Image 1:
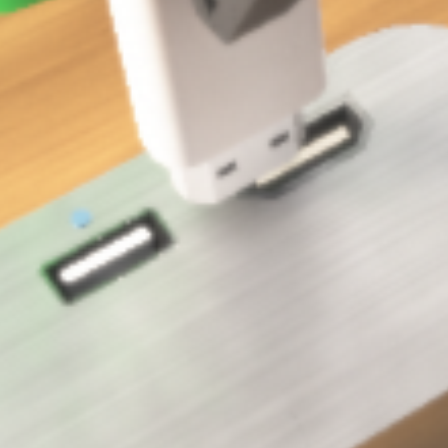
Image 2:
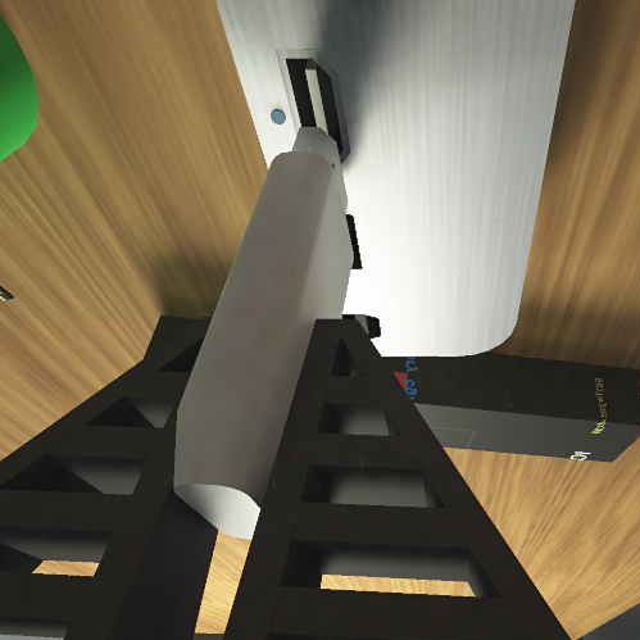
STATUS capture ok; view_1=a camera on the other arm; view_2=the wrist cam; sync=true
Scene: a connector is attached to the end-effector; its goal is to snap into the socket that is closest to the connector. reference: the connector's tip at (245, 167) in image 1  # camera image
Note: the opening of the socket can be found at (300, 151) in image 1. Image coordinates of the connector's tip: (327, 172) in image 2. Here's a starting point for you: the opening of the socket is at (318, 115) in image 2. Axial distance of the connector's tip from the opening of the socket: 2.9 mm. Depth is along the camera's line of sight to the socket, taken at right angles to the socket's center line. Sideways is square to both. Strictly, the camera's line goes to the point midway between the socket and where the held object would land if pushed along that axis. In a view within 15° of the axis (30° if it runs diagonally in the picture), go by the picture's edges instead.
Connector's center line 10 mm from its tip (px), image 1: (234, 102)
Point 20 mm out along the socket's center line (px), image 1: (288, 24)
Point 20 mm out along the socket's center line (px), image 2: (293, 212)
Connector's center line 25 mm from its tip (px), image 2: (291, 304)
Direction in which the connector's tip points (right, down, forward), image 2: [0.06, -0.83, 0.55]
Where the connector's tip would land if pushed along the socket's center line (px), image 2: (330, 160)
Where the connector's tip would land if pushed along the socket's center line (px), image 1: (247, 184)
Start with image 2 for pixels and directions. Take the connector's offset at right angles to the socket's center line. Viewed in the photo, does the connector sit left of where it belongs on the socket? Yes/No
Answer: No
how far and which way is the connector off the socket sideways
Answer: 2.9 mm right
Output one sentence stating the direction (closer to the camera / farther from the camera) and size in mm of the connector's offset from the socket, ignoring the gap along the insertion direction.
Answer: The connector is 6.1 mm farther from the camera.
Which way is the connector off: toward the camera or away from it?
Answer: Away from the camera, 6.1 mm.
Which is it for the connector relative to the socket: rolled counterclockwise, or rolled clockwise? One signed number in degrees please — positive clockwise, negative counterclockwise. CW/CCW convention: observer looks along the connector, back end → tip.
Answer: -1.2
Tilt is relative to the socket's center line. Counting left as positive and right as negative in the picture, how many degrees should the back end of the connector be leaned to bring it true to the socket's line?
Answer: -2.1°
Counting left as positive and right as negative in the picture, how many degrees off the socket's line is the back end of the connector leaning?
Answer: 2.1°
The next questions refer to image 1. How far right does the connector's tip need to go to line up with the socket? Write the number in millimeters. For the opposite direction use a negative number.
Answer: 5.8
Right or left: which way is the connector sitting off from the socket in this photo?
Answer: left
